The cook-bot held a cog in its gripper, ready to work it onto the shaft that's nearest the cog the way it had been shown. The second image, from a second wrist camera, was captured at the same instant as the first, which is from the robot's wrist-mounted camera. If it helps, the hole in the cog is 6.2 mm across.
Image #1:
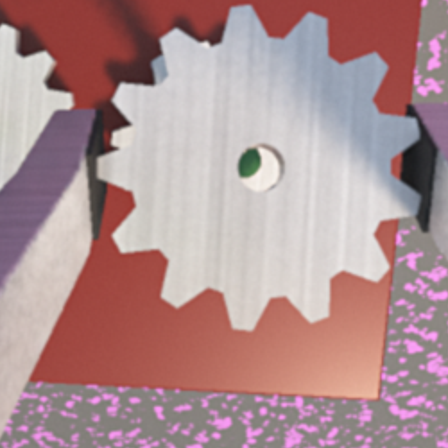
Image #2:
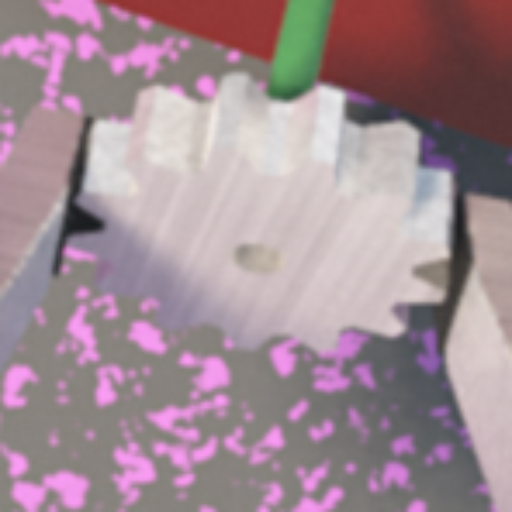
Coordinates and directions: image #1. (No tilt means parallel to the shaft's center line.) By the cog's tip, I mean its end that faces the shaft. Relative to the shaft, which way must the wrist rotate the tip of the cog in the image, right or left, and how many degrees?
Left, 5 degrees

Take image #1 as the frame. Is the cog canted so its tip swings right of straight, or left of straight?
Right

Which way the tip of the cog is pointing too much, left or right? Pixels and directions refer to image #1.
It points too much to the right.

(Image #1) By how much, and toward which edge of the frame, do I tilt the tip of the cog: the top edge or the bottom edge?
7° toward the top edge
